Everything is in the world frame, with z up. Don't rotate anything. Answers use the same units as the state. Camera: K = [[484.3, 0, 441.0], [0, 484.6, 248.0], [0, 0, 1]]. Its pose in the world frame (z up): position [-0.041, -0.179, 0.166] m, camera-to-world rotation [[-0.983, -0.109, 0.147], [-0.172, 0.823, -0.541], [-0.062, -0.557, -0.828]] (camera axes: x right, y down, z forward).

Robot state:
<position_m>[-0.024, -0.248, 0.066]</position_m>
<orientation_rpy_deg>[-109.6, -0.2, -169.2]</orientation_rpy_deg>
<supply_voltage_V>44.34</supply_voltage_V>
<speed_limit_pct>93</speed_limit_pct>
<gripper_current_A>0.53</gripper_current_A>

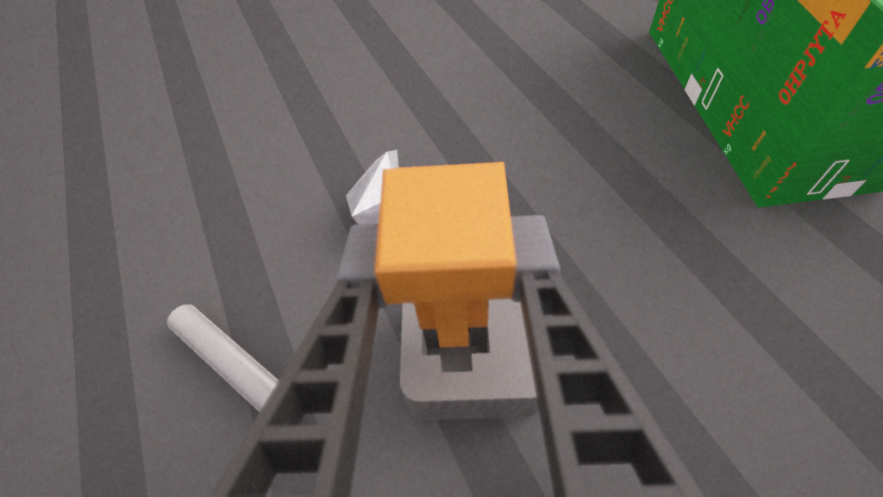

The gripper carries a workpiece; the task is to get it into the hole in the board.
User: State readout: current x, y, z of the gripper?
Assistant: [-0.024, -0.248, 0.066]

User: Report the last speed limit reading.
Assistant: 93%

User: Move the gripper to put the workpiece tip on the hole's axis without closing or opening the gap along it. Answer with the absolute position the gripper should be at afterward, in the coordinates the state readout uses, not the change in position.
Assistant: [-0.024, -0.247, 0.066]

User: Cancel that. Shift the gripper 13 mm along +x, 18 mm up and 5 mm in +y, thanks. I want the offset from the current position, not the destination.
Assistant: [0.013, 0.005, 0.018]
